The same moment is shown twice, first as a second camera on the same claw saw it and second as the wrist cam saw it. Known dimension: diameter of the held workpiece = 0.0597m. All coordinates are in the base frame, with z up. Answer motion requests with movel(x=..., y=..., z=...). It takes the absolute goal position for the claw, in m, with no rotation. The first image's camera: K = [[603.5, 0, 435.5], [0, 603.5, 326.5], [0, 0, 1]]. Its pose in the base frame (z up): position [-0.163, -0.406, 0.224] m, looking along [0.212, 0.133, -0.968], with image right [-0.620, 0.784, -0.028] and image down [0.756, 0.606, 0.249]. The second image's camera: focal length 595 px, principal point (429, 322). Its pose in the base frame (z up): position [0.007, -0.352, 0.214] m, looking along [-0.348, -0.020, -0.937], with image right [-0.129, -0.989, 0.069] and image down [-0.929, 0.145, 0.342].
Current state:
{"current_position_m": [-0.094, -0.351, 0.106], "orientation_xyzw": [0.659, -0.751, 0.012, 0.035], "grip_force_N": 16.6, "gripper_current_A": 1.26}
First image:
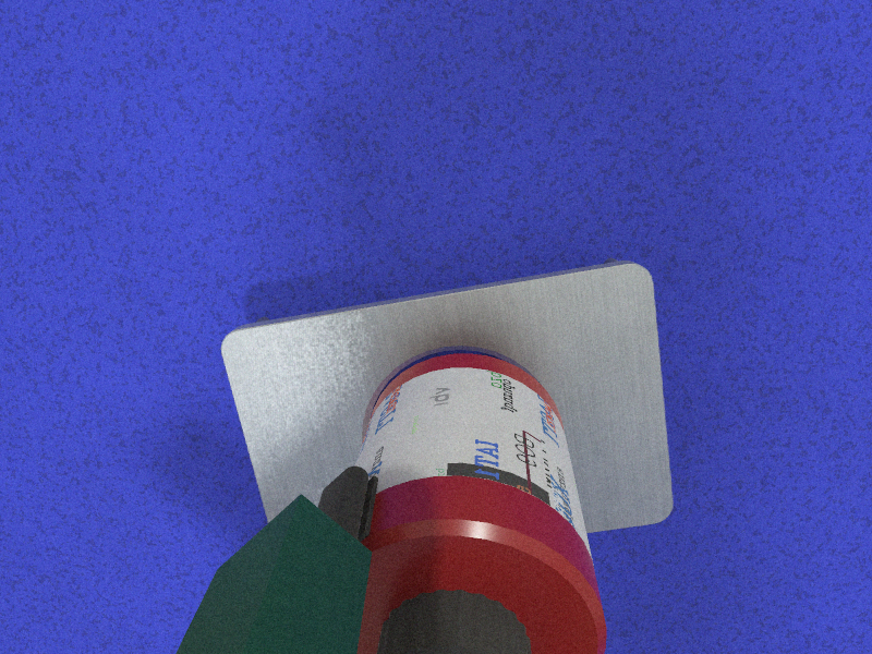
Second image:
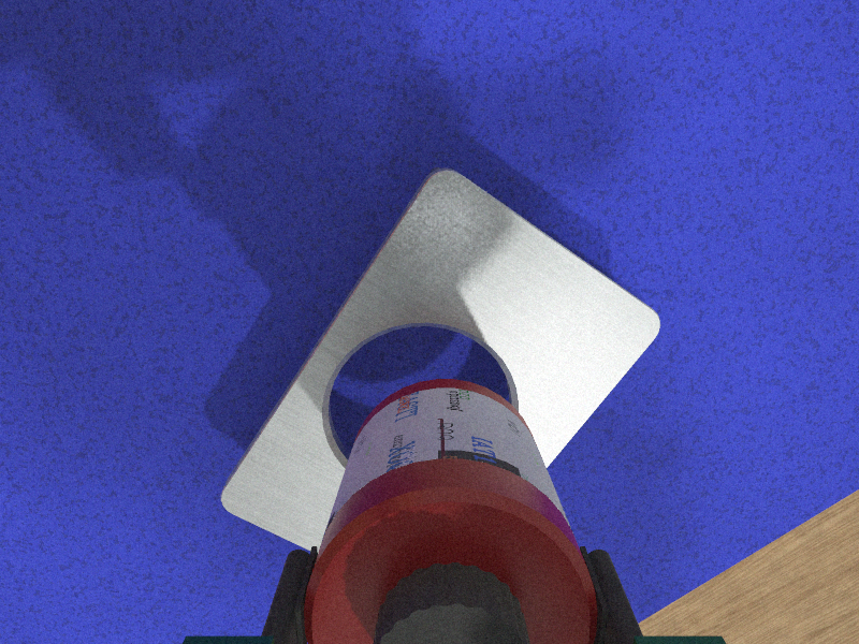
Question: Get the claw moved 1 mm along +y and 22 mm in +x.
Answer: movel(x=-0.072, y=-0.350, z=0.106)
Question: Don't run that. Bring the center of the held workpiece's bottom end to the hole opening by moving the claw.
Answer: movel(x=-0.085, y=-0.346, z=0.087)
